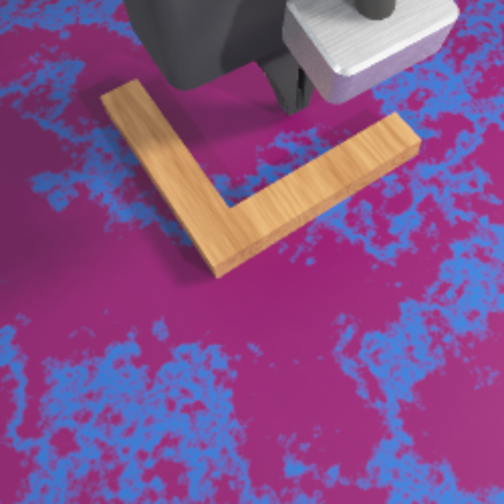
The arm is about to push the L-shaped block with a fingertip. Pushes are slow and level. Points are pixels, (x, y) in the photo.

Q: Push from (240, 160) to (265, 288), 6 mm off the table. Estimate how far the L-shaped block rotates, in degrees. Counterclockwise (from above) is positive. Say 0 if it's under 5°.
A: 0

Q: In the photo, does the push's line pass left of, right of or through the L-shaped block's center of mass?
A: Through it

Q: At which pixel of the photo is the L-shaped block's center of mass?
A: (245, 175)

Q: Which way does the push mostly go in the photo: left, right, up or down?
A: down
